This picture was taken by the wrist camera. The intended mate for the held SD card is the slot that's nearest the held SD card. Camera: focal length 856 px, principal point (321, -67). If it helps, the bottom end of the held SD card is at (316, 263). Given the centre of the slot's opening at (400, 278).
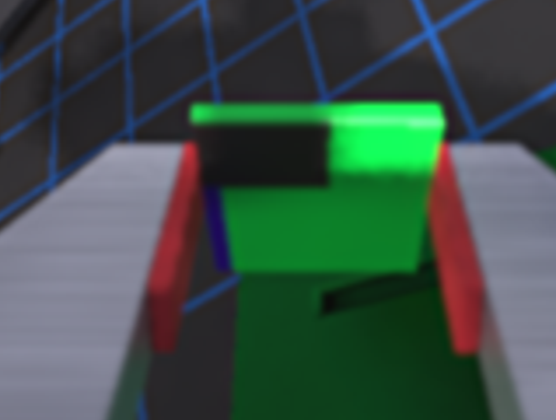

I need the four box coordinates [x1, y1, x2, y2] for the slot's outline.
[317, 241, 493, 312]

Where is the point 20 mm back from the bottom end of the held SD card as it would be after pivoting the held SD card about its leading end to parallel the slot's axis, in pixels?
(210, 200)

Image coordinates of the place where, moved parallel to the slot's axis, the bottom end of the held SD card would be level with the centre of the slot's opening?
(350, 284)

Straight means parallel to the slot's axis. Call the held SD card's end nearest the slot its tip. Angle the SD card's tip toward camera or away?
toward

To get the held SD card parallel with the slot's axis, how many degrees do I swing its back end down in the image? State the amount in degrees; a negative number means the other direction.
22

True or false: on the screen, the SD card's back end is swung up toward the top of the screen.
True

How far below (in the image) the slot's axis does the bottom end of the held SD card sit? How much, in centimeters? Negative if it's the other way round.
0.4

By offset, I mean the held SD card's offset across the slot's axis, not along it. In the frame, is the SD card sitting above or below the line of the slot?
Below

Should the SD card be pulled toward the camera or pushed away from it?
pulled

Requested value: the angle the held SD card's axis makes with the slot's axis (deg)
35
